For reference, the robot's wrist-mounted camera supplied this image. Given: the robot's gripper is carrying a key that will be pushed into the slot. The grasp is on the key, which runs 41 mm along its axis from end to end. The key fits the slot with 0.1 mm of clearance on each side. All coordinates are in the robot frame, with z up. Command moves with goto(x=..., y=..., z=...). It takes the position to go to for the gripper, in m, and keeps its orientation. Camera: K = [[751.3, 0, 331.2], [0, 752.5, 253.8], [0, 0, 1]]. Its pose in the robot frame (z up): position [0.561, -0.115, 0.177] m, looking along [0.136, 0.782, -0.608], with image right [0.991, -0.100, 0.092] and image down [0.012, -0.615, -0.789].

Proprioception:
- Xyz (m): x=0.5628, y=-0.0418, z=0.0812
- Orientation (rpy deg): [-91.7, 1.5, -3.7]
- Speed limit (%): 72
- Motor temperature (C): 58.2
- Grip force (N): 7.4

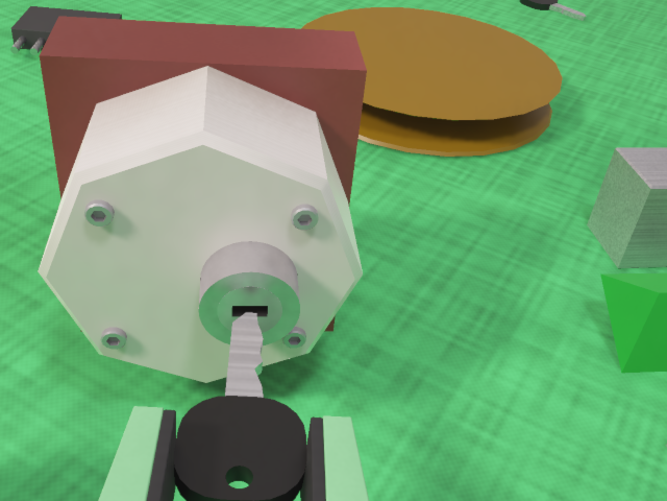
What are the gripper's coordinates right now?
x=0.5628, y=-0.0418, z=0.0812
